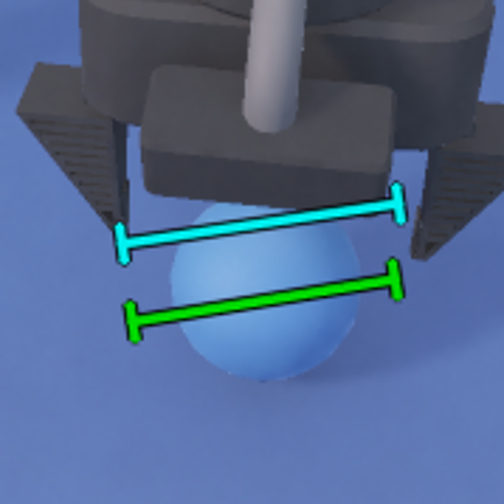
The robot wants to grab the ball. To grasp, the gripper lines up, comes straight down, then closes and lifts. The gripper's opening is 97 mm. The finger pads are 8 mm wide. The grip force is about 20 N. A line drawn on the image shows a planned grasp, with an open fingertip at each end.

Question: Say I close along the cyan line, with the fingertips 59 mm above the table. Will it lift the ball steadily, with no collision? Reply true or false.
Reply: false
